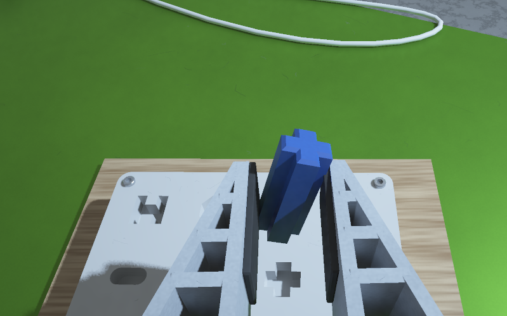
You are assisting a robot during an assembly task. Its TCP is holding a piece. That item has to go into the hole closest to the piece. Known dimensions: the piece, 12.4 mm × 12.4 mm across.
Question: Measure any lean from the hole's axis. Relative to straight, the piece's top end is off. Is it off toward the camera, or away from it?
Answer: away
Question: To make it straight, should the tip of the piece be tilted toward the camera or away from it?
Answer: The tip should be tilted 6° away from the camera.
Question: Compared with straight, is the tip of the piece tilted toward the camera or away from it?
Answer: The tip is tilted 6° toward the camera.
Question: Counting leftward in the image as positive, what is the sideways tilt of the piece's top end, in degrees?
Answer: -20°
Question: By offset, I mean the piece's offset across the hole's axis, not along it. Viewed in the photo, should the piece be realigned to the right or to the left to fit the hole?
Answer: Left
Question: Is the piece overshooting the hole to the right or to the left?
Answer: right
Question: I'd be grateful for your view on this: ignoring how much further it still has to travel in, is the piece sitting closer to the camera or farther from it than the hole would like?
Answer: closer
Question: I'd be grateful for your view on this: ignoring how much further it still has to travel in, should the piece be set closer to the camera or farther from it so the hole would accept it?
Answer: farther
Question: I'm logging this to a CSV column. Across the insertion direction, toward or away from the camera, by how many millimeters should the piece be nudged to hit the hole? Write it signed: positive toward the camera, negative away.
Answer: -1
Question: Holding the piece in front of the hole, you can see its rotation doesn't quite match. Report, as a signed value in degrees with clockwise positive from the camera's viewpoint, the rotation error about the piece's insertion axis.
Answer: -4 degrees
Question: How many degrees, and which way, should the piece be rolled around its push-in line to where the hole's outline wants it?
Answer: 4° clockwise.
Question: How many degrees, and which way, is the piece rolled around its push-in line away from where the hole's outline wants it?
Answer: 4° counterclockwise.
